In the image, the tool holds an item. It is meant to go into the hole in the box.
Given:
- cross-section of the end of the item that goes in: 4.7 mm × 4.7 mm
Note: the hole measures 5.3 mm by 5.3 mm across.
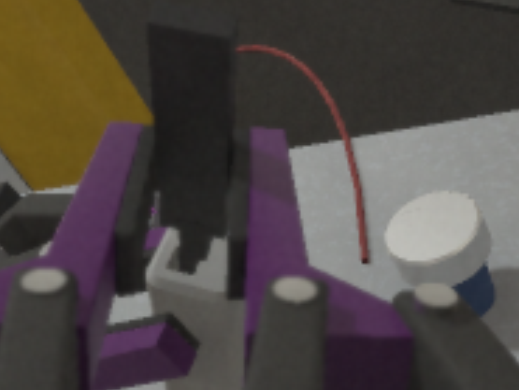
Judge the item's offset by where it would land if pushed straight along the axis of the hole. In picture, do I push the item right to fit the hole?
No
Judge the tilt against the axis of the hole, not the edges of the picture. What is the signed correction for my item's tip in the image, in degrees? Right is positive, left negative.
2.8°
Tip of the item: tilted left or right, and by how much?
Left by 2.8°
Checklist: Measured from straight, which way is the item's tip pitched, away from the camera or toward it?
The tip is pitched 5.7° away from the camera.
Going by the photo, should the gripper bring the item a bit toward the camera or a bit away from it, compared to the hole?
A bit away from the camera, 5.7 mm.
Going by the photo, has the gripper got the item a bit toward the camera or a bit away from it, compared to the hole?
A bit toward the camera, 5.7 mm.
